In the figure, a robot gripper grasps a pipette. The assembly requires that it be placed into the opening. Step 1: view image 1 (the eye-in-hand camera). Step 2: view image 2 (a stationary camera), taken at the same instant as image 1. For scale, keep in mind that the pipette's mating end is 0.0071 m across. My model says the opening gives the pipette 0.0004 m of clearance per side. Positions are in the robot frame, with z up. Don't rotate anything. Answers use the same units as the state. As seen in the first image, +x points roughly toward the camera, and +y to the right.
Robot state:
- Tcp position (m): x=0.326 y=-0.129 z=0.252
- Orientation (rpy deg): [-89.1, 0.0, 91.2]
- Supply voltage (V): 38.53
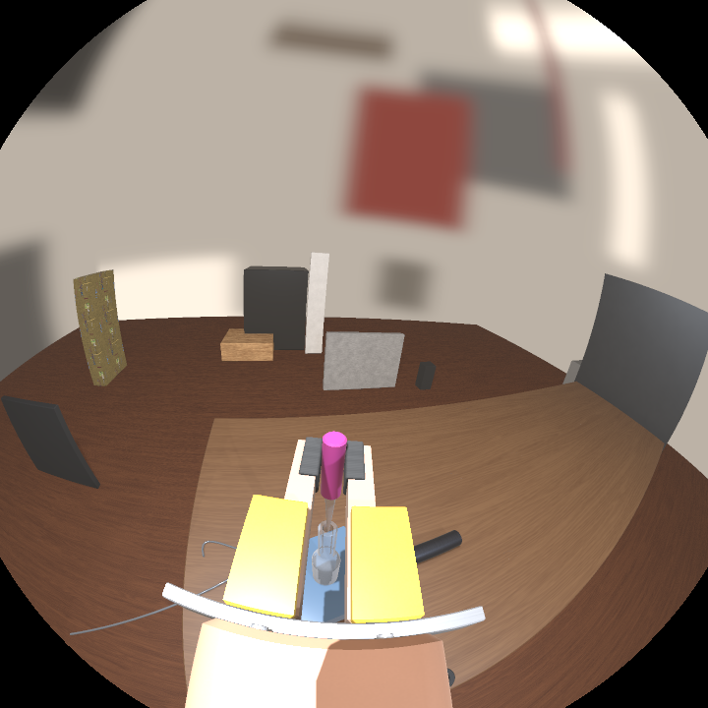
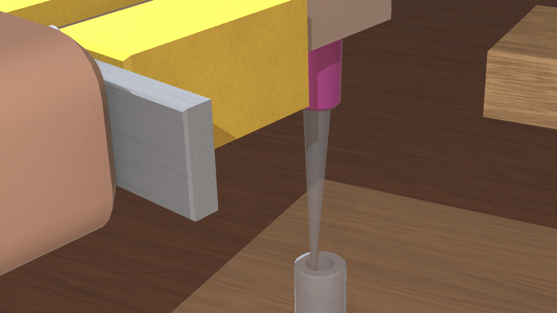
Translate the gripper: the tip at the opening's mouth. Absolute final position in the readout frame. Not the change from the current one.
x=0.323 y=-0.129 z=0.252
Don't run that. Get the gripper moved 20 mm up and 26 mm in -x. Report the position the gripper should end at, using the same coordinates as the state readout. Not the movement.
x=0.300 y=-0.129 z=0.272
